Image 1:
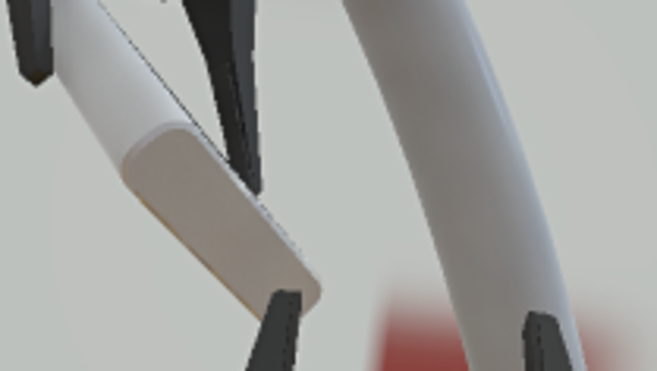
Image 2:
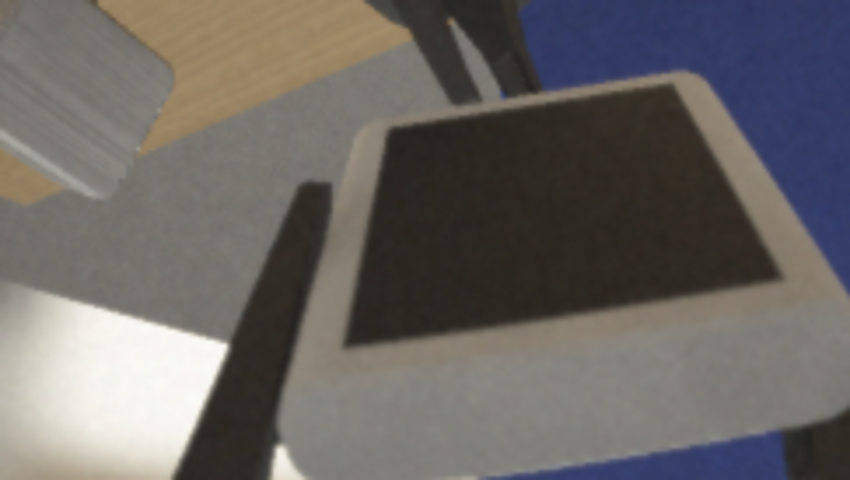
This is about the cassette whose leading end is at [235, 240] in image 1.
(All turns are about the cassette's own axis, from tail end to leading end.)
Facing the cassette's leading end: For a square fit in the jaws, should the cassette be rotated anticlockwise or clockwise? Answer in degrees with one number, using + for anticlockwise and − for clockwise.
15
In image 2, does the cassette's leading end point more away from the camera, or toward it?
Away
